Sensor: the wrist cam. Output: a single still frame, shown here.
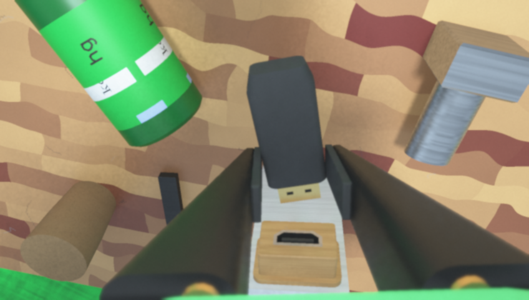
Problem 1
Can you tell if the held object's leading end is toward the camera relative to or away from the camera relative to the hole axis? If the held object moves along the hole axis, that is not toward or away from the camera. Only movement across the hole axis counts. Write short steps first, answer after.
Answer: Tip at x=300, y=196, hole at x=297, y=238
Gap along the axis ≈ 12.5 mm
Pushed straight in, it lands at x=299, y=223
Its miss has a component of 14.6 px away from the camera
Scale that way ≈ 1.97 px/mm
Offset = 14.6 / 1.97 = 7.4 mm
So: Away

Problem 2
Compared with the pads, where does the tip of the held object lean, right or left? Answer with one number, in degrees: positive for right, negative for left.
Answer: 8

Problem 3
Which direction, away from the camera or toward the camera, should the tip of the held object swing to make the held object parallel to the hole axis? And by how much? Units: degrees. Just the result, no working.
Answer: Toward, 3°

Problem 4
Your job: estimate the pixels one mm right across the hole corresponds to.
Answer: 2.9

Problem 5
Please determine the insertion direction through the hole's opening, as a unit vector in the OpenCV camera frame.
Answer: [0.03, 0.84, 0.54]

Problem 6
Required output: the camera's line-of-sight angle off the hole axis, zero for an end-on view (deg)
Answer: 45°

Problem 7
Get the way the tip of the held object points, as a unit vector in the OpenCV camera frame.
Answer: [0.18, 0.80, 0.57]
